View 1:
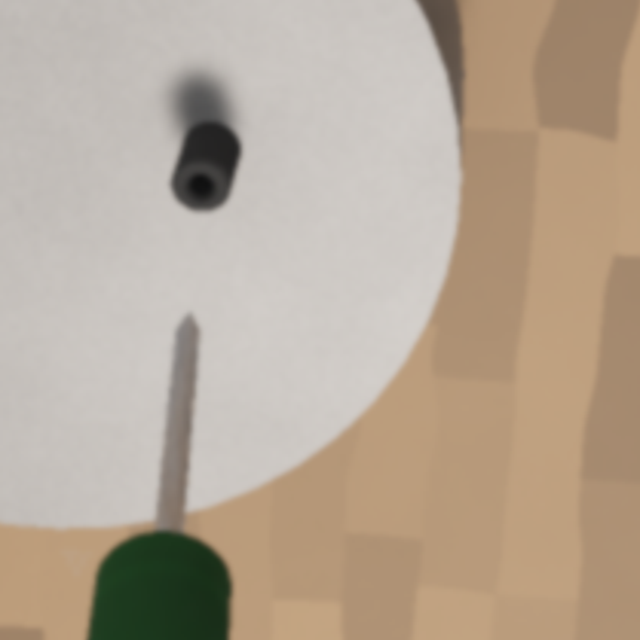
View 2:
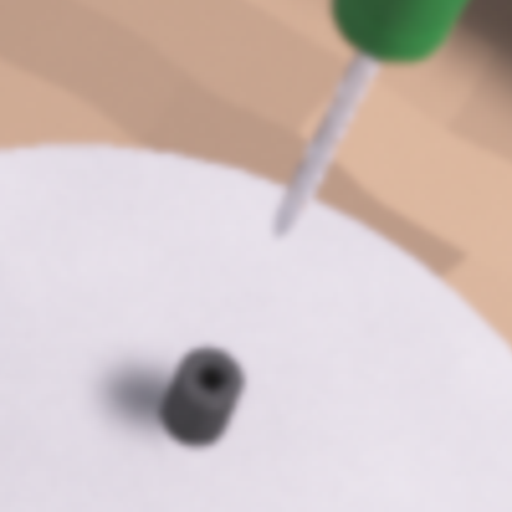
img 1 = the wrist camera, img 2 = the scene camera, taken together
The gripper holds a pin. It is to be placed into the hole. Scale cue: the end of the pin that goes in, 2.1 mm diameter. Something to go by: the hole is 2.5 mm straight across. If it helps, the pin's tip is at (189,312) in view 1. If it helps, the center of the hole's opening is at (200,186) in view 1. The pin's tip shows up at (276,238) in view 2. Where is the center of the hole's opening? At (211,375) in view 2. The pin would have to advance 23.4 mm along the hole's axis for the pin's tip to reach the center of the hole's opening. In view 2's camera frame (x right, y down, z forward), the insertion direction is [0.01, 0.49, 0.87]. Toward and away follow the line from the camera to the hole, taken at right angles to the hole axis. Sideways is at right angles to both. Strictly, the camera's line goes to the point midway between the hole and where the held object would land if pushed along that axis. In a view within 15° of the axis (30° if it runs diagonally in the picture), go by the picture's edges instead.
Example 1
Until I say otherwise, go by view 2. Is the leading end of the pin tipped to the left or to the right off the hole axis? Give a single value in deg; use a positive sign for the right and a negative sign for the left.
-2
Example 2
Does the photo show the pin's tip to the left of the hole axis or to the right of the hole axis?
Right
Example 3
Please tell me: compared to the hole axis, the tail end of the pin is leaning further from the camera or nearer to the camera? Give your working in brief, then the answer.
If it were straight, the pin would be seen about 28° from end-on
It's seen about 33° from end-on
Its tail end leans 33 - 28 = 5° further from the camera, so its leading end points nearer to the camera
Answer: Further
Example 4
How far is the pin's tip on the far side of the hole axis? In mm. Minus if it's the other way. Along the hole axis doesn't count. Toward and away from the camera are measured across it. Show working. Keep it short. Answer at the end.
View 2: leading end at (276,238), hole at (211,375)
View 1: leading end at (189,312), hole at (200,186)
Let g be the gap along the axis, d the offset away from view 2's camera, and s the offset to the right in view 2
s ≈ 0.6 mm
In view 2 it looks 12.6 mm out along the axis: 0.45 g + 0.89 d = 12.6
In view 1 it looks 10.5 mm out along the axis: 0.47 g - 0.39 d + 0.79 s = 10.5
Solving: g = 23.3 mm, d = 2.4 mm
Answer: 2.4
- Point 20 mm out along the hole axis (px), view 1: (169,290)
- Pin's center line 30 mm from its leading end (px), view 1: (168,533)
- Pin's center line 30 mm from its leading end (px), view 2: (370,51)
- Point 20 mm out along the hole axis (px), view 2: (253,274)
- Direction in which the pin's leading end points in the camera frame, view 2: [-0.06, 0.54, 0.84]
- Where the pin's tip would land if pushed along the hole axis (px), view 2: (226,357)
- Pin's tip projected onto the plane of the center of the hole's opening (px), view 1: (224,189)
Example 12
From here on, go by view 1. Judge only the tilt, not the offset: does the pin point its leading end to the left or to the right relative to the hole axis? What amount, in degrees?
Left, 5°
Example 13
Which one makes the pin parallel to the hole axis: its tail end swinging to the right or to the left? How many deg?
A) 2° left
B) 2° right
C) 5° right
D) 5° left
D
